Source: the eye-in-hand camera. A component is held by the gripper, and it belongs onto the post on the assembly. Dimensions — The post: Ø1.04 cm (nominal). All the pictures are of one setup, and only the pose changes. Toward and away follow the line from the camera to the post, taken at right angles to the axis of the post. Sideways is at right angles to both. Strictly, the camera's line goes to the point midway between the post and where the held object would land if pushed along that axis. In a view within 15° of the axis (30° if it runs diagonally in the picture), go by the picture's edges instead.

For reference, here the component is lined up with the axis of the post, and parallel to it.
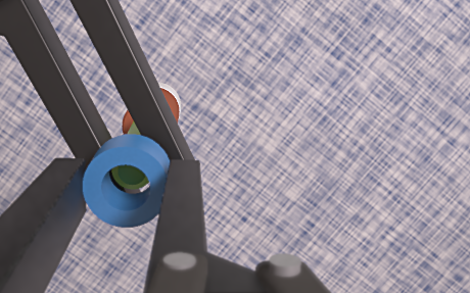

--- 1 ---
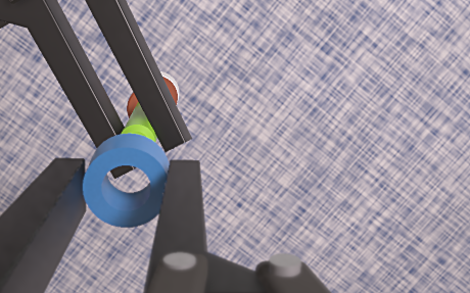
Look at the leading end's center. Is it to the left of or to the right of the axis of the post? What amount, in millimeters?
right, 1 mm
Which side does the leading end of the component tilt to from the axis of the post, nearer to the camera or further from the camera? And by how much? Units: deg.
nearer, 1°
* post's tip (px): [136, 143]
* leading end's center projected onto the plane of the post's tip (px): [141, 141]
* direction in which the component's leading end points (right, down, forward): [-0.10, -0.28, 0.96]

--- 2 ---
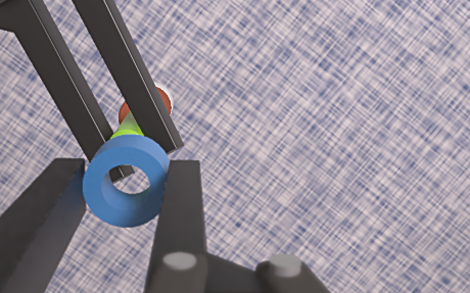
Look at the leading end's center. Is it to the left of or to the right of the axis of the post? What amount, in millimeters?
right, 4 mm
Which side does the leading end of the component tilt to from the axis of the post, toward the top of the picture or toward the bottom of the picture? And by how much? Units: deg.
up, 2°
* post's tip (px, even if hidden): [126, 148]
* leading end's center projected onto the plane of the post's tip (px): [141, 151]
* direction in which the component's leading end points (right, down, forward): [-0.05, -0.25, 0.97]

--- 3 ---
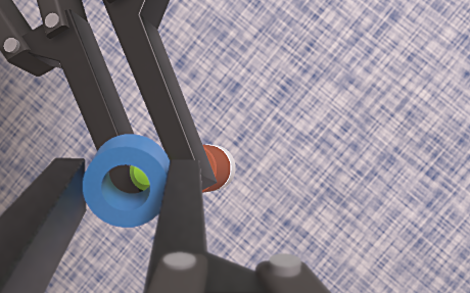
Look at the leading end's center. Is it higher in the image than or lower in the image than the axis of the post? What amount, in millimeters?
0 mm
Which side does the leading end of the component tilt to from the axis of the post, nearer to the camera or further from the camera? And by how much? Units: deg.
further, 12°
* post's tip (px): [146, 171]
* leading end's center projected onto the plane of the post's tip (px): [146, 171]
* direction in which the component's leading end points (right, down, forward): [-0.05, -0.25, 0.97]

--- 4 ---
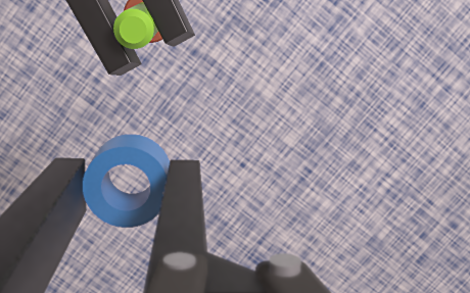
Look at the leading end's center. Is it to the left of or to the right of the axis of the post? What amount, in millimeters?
0 mm
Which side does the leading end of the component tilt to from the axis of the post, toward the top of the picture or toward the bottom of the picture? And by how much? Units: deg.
0°
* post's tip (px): [133, 29]
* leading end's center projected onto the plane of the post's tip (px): [138, 154]
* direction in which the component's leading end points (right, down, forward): [-0.05, -0.25, 0.97]

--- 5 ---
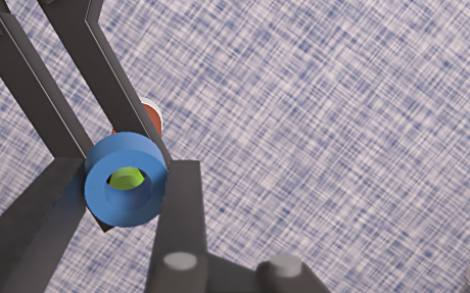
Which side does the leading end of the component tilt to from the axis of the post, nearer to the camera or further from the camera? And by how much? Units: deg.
nearer, 3°
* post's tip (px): [127, 195]
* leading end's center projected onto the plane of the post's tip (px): [127, 155]
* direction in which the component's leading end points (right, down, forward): [-0.24, -0.34, 0.91]

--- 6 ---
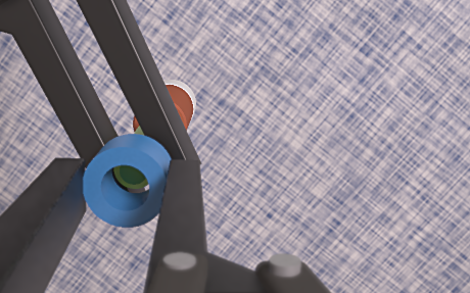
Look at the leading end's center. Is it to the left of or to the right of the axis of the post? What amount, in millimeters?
0 mm
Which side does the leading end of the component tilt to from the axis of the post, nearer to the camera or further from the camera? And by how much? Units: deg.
0°
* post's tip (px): [133, 171]
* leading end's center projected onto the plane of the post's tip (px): [134, 171]
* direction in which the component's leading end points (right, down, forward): [0.01, -0.26, 0.97]
